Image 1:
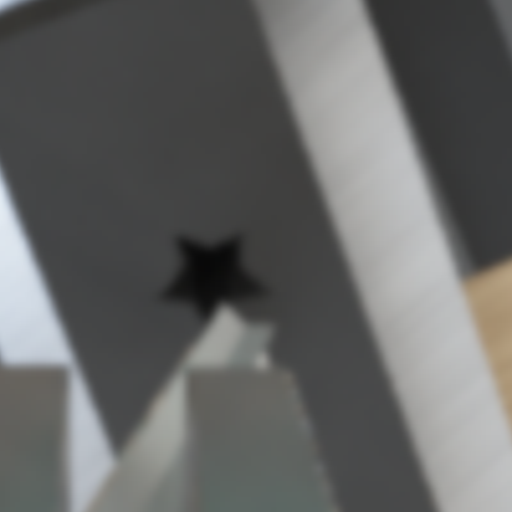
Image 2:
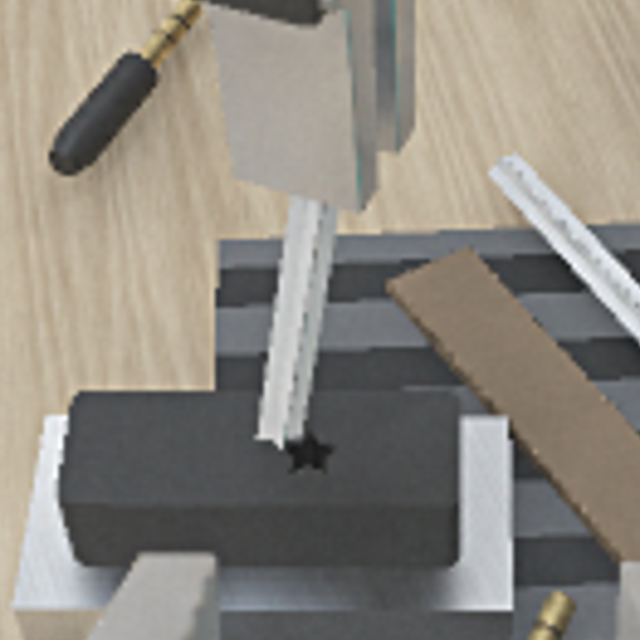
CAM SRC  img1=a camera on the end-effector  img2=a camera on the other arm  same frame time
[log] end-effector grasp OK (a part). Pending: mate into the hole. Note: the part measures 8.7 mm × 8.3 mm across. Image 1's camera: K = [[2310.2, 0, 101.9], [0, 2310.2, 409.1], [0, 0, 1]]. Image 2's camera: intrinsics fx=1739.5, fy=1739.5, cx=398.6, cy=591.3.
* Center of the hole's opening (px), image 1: (211, 278)
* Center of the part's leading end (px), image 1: (237, 349)
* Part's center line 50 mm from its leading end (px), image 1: (169, 474)
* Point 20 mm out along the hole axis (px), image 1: (218, 342)
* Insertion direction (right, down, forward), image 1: [0.02, -0.34, 0.94]
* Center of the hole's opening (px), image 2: (309, 452)
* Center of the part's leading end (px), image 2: (278, 432)
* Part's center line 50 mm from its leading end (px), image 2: (309, 224)
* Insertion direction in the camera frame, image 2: [0.01, 0.57, 0.82]
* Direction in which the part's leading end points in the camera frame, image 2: [-0.16, 0.64, 0.75]
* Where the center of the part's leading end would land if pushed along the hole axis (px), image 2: (280, 453)
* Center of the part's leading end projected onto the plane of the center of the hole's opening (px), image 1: (234, 328)
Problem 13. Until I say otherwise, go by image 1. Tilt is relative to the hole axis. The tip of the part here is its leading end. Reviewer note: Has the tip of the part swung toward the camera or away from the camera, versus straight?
The tip has swung 8° away from the camera.
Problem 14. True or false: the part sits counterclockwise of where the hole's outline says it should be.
False.
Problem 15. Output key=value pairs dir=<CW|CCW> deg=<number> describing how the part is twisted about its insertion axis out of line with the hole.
dir=CW deg=22
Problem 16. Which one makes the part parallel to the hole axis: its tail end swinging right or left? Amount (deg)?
Right, 7°
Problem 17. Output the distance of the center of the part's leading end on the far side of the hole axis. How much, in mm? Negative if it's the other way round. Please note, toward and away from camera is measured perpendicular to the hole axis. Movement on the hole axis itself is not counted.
+5.5
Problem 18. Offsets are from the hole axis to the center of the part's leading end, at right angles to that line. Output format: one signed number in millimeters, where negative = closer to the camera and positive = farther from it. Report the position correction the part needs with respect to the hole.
-5.5
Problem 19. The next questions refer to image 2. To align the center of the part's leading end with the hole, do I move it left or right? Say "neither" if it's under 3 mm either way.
Right
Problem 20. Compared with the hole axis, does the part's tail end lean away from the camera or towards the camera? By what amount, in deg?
Away, 4°
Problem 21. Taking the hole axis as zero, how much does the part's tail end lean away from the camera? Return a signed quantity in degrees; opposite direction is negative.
+4
